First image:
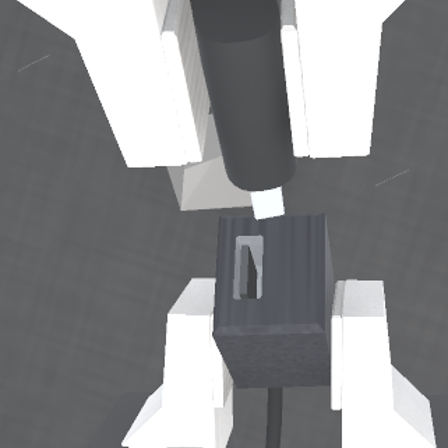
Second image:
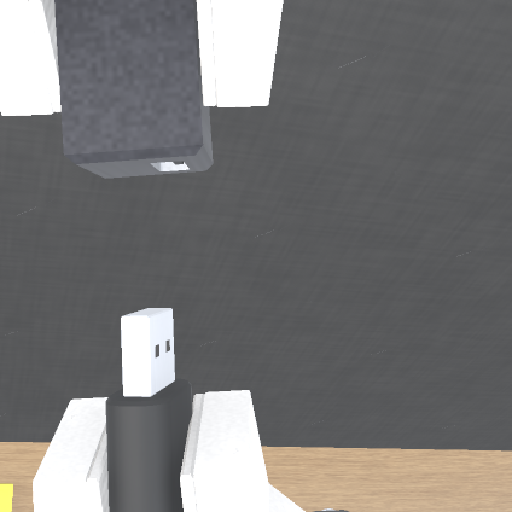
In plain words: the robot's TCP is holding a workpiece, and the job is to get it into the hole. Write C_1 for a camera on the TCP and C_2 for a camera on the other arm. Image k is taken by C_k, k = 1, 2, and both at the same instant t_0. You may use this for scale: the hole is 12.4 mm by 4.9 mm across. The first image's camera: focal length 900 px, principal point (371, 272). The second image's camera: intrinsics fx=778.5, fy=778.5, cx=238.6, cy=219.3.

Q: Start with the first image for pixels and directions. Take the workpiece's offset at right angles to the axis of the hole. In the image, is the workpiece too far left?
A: No
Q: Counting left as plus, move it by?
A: 6.0 mm
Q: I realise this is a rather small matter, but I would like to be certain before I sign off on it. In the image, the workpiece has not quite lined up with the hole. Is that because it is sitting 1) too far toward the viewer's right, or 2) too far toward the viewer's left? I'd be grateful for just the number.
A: 1
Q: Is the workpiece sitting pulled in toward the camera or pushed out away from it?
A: Pushed out away from the camera, 1.2 mm.
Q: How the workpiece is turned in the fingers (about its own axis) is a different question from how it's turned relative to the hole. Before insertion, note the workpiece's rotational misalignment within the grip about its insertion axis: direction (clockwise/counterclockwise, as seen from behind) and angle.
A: Counterclockwise, 9.7°
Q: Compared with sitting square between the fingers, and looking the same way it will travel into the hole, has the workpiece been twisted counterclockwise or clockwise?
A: counterclockwise
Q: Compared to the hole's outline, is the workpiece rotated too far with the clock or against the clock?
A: against
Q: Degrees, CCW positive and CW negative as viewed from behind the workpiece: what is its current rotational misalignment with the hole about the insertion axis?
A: 11.3°
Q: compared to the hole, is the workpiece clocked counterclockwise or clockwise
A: counterclockwise
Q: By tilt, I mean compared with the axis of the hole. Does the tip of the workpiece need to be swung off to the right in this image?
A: Yes.
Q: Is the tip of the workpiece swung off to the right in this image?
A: No.
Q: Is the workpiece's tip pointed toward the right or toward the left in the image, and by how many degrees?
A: Toward the left, 2.5°
